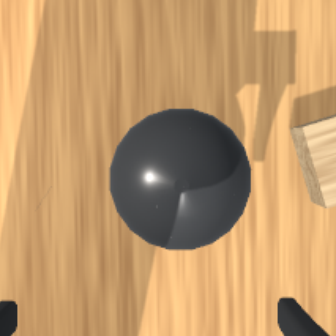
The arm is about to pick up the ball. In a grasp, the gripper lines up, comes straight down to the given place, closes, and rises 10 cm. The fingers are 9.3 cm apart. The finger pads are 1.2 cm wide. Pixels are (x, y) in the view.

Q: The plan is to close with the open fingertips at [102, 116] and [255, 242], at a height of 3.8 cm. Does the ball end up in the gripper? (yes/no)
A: yes
